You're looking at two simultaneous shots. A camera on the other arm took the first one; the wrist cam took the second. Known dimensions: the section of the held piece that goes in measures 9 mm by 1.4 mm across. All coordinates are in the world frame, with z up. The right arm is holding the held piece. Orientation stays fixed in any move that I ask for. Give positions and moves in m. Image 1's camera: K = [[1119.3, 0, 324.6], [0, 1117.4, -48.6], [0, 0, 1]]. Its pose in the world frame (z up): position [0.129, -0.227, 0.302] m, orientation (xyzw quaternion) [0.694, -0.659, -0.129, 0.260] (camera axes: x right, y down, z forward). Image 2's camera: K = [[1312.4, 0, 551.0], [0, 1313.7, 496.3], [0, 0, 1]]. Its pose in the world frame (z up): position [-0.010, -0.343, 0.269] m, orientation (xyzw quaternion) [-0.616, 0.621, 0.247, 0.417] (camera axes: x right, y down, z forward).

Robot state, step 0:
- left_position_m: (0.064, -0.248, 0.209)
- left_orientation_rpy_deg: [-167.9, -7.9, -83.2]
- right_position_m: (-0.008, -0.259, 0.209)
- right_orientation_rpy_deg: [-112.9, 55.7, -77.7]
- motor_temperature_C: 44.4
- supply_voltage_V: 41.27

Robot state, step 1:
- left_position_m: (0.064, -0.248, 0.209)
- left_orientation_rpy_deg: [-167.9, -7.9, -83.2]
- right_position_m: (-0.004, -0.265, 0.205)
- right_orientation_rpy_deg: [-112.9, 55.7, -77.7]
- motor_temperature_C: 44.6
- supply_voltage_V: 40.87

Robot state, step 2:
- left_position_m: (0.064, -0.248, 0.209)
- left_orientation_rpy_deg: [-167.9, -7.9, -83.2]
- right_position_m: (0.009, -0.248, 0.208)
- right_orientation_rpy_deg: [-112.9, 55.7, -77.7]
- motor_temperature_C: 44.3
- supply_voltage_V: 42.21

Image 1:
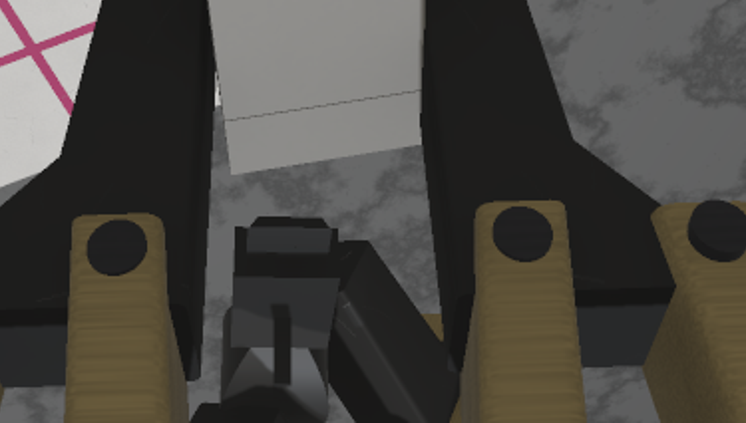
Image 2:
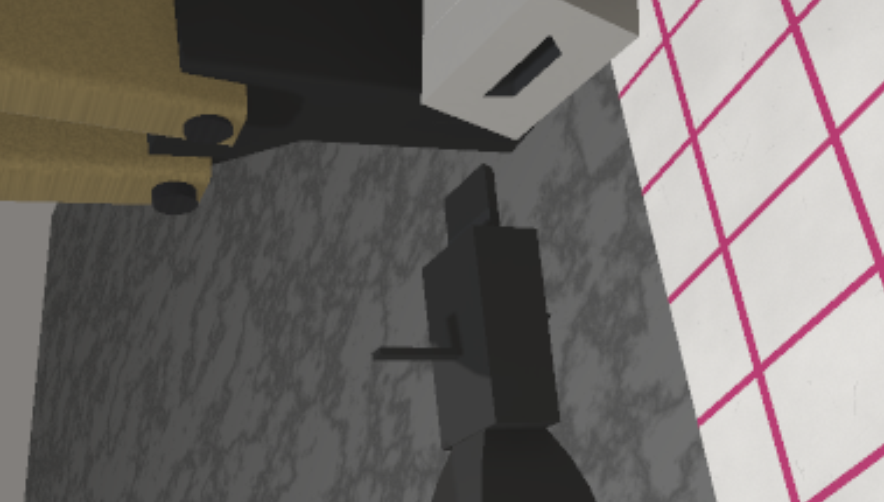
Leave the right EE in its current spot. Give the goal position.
(0.009, -0.248, 0.208)
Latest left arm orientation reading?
[-167.9, -7.9, -83.2]
